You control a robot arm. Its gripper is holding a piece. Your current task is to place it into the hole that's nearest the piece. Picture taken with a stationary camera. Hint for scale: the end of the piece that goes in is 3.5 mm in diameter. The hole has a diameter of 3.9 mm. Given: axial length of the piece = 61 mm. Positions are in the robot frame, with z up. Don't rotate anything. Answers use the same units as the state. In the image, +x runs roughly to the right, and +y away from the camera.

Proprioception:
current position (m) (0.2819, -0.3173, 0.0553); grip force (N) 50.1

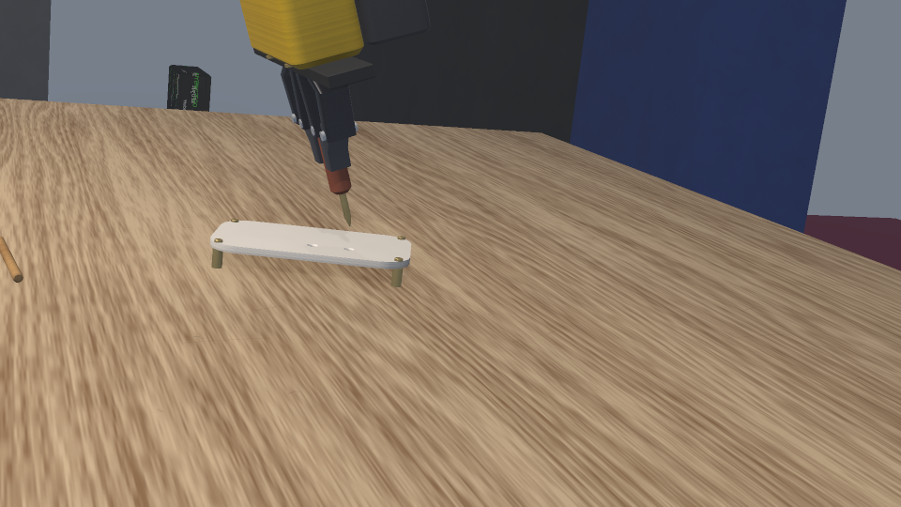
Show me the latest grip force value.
50.1 N
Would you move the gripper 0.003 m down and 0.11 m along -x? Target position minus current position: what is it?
(-0.1100, 0.0000, -0.0030)
